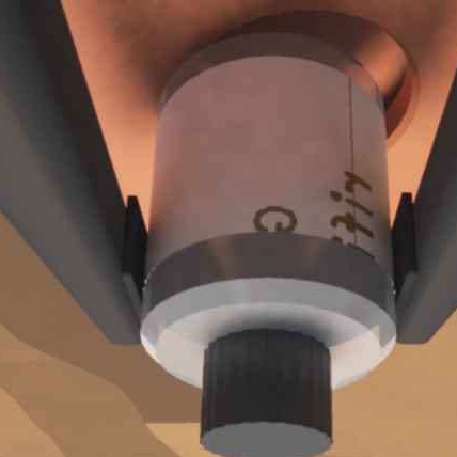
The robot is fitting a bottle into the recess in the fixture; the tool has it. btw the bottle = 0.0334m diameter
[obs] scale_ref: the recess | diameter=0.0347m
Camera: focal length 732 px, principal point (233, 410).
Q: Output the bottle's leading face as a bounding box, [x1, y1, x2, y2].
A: [172, 34, 369, 177]
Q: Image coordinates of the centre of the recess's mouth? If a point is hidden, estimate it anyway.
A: (297, 112)
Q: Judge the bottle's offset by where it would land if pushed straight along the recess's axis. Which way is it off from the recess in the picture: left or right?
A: Left
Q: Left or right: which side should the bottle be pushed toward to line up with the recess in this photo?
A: right
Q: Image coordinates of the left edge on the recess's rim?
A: (185, 125)
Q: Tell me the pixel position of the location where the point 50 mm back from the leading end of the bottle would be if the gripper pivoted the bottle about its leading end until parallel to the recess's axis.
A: (291, 430)
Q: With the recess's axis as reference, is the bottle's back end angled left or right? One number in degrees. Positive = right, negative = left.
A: -4
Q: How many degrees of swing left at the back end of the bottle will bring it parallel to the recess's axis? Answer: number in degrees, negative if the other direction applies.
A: -4
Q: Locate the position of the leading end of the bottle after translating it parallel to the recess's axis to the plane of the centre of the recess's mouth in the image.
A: (269, 108)
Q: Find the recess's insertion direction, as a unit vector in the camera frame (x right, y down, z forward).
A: [-0.04, -0.94, 0.34]
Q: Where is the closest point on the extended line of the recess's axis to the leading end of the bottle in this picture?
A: (297, 118)
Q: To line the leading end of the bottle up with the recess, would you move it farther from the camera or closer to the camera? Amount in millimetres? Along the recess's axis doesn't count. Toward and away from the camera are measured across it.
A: Farther, 1 mm
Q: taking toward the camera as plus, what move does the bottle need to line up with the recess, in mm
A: -1 mm
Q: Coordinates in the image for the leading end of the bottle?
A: (270, 114)
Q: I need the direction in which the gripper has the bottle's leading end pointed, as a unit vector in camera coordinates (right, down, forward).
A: [0.03, -0.94, 0.35]
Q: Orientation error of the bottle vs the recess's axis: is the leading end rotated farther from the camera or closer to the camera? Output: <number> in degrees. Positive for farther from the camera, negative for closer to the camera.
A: 1
